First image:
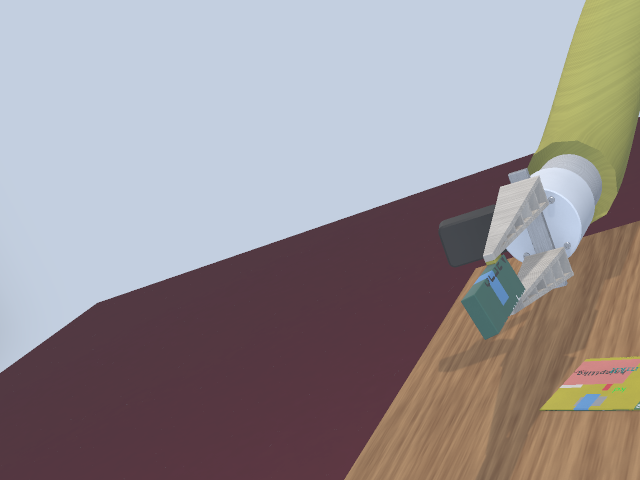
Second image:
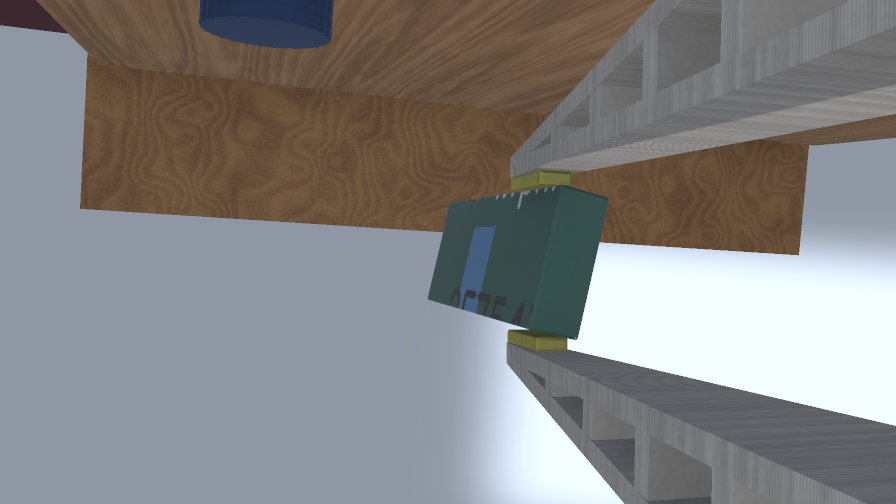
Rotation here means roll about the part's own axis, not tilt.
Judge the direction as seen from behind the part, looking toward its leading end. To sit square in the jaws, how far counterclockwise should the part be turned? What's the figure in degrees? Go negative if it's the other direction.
12
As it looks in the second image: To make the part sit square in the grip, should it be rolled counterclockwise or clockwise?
Counterclockwise
